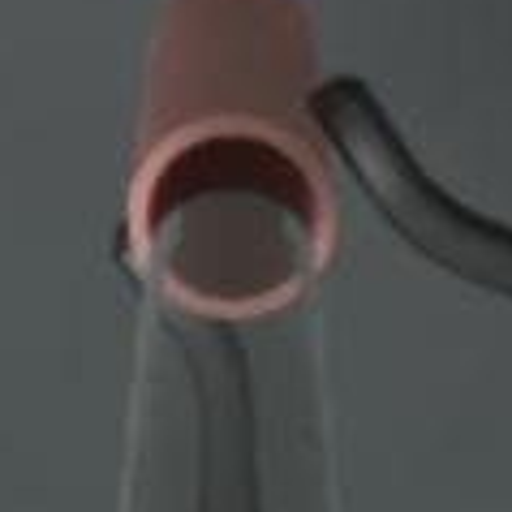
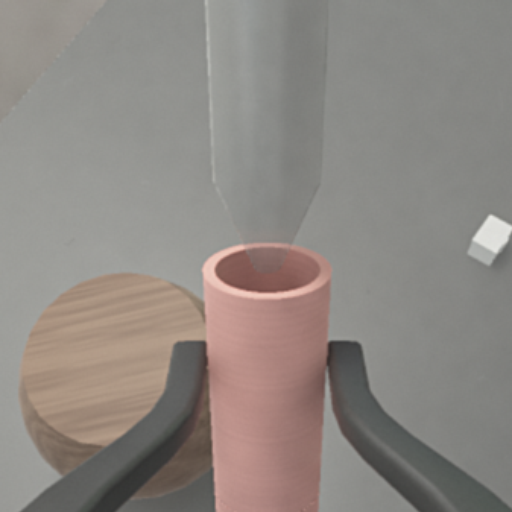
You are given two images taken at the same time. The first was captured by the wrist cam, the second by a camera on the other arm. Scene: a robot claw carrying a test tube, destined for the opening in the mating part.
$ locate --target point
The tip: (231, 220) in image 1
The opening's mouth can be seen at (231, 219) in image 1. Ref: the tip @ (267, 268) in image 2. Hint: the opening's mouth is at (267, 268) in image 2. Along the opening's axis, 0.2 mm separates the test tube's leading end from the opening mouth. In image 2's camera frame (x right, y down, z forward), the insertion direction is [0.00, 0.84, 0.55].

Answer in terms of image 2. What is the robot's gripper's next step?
It's lined up and straight, so guide it straight in.
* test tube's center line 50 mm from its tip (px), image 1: (230, 389)
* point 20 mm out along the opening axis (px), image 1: (231, 280)
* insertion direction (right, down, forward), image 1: [-0.01, -0.57, 0.82]
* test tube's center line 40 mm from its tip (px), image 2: (267, 54)
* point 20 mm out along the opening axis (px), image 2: (267, 170)
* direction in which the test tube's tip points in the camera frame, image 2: [0.00, 0.84, 0.55]
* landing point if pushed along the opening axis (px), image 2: (267, 268)
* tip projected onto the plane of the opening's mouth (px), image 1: (231, 219)
